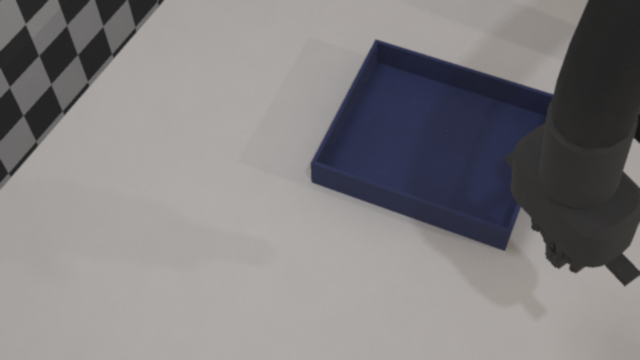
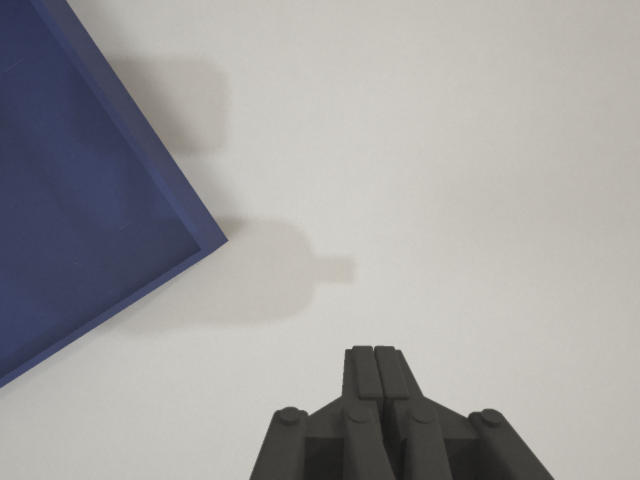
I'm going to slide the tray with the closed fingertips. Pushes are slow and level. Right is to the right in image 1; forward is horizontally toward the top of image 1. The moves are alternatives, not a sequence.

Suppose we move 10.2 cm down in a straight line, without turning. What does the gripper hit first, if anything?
Nothing

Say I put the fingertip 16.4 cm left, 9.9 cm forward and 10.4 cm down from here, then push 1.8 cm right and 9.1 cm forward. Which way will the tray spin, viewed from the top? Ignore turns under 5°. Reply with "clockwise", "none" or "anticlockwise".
clockwise

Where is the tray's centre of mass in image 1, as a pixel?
(436, 143)
